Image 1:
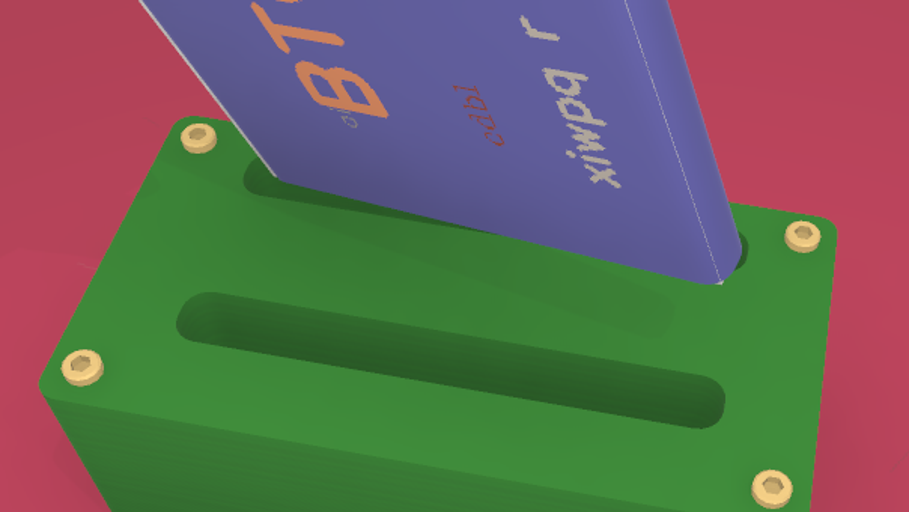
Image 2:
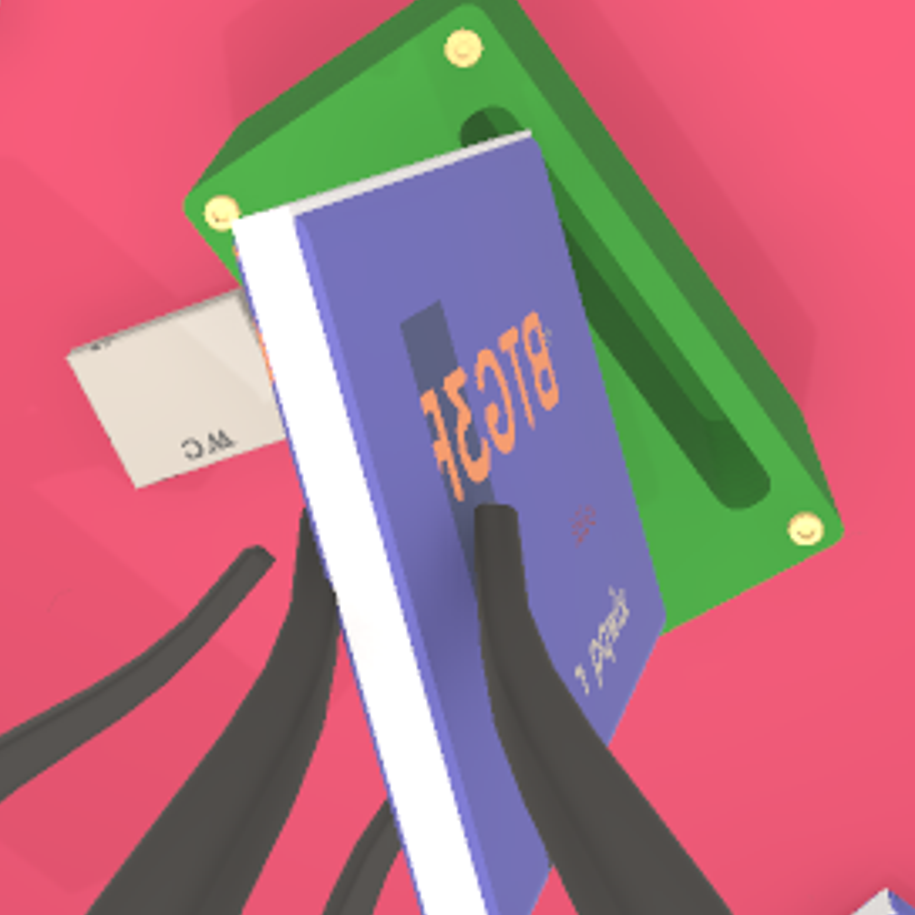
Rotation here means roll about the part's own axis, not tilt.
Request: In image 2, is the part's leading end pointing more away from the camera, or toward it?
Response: Away
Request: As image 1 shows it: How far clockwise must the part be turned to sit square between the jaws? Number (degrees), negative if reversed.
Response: +16.5
